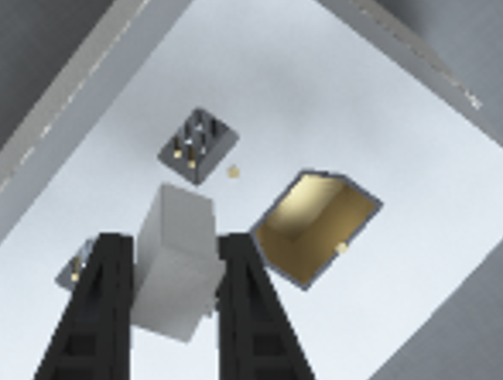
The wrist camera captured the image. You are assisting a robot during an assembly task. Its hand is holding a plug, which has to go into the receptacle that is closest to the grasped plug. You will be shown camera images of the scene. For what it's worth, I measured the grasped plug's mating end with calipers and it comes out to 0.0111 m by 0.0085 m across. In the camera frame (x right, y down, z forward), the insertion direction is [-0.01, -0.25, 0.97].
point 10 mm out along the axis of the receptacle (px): [200, 172]

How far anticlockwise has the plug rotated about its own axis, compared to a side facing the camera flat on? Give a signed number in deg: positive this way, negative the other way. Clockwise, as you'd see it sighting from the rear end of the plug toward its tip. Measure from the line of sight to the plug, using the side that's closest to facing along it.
-22

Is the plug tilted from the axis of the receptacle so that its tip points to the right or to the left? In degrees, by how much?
0 degrees

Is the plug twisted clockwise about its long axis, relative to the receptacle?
no

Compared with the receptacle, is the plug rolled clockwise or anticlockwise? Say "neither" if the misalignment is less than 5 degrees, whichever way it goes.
anticlockwise
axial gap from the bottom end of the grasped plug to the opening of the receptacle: 14.9 mm
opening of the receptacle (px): [198, 147]
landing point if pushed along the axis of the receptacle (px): [173, 179]

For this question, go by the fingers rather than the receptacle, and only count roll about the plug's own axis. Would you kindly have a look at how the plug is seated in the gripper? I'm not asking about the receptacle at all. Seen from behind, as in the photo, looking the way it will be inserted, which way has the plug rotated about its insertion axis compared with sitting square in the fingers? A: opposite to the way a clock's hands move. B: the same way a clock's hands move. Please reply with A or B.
B

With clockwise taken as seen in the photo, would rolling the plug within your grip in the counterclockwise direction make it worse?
No
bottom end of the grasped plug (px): [174, 220]

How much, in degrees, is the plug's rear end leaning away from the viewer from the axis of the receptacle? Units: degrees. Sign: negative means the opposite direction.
0

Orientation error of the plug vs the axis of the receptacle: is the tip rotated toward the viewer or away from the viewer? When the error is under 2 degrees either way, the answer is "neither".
neither
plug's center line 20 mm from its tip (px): [174, 289]
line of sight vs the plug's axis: 27 degrees

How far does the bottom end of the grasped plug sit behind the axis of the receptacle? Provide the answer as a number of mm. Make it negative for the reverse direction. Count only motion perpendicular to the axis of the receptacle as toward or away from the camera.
5.6

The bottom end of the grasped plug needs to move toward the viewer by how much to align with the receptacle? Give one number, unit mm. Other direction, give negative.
5.6
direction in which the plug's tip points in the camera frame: [0.00, -0.26, 0.97]
